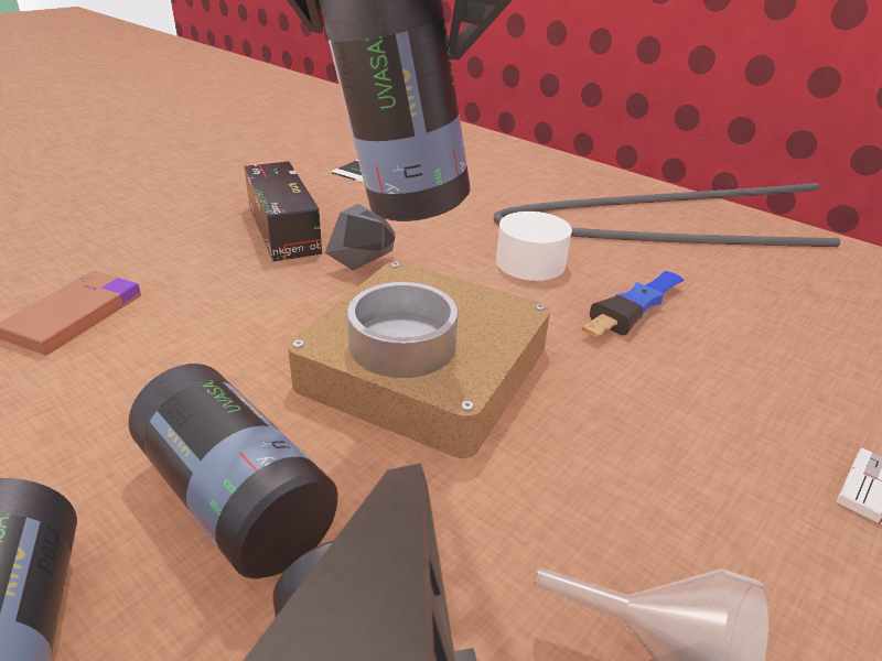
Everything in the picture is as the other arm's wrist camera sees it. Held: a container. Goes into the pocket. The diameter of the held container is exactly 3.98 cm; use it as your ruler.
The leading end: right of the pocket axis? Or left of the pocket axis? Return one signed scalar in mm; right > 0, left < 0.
+6.6

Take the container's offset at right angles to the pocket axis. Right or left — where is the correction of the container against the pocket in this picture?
Left

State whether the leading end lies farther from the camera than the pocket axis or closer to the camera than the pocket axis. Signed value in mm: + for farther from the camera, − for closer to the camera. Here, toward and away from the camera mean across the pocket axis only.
+3.9

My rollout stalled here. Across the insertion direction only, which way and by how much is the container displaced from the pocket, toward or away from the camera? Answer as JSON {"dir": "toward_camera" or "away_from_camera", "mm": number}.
{"dir": "away_from_camera", "mm": 3.9}

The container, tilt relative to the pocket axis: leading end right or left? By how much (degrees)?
Right, 12°

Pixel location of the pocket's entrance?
[403, 309]

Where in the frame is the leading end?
[420, 201]

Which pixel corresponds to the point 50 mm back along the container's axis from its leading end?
[394, 68]

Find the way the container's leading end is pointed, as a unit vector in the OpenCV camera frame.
[0.17, 0.82, 0.55]

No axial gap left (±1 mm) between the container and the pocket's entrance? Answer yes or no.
No

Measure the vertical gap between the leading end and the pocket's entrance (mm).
48.3 mm

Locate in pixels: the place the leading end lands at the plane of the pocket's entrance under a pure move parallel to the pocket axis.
[418, 305]

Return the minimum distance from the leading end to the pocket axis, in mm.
7.7 mm
